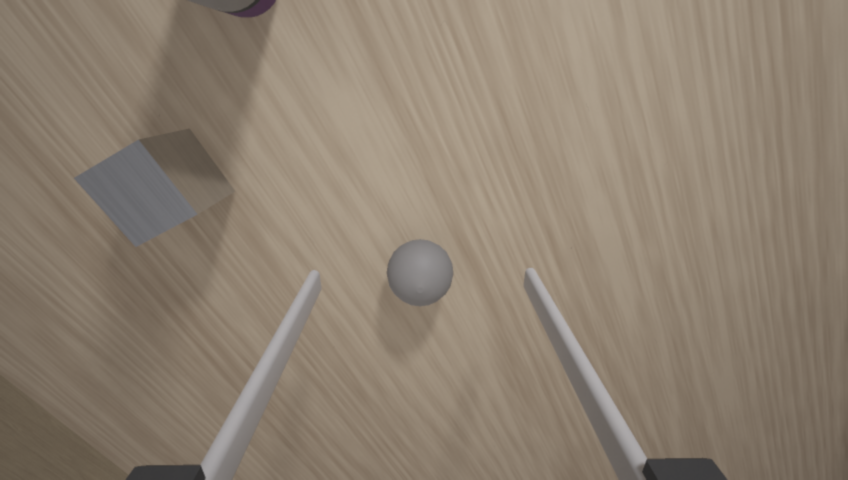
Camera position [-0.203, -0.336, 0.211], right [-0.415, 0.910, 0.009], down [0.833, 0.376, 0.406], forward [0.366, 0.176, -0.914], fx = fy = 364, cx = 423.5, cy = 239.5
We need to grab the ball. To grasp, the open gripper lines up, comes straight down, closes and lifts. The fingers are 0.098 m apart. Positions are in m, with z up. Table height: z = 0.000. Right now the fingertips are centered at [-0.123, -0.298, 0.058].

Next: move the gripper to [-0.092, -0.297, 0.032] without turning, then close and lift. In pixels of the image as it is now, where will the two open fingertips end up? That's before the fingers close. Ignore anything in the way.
[318, 299] and [487, 297]

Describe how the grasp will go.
It slips out of the fingers as they lift.

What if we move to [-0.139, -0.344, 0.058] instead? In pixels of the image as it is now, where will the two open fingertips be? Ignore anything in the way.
[233, 213] and [454, 211]

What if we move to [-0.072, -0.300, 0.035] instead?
[301, 327] and [467, 325]

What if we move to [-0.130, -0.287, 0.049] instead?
[351, 267] and [545, 265]

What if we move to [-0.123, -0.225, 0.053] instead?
[456, 324] and [640, 322]

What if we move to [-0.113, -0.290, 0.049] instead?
[336, 292] and [524, 290]

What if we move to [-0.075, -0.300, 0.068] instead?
[283, 364] and [477, 361]
